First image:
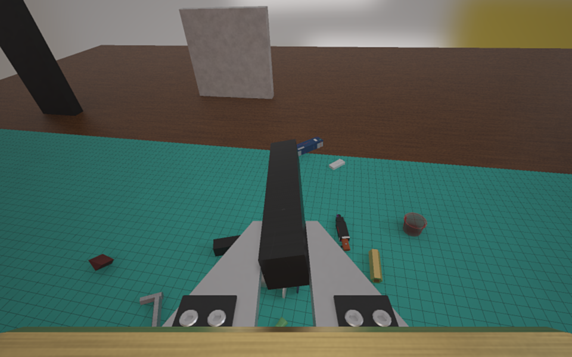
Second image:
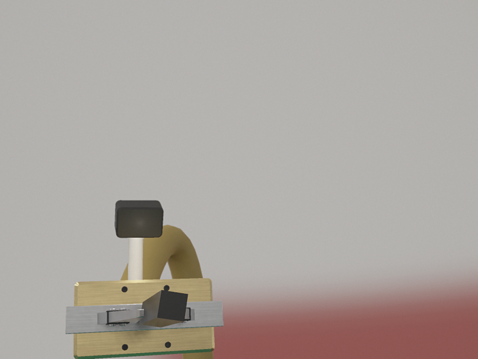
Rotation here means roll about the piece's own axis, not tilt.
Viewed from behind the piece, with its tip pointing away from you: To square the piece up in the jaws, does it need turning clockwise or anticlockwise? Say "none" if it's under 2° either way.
clockwise
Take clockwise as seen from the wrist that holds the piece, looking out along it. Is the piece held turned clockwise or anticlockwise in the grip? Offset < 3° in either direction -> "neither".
anticlockwise
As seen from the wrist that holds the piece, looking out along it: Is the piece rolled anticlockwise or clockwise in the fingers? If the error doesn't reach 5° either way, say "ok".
anticlockwise
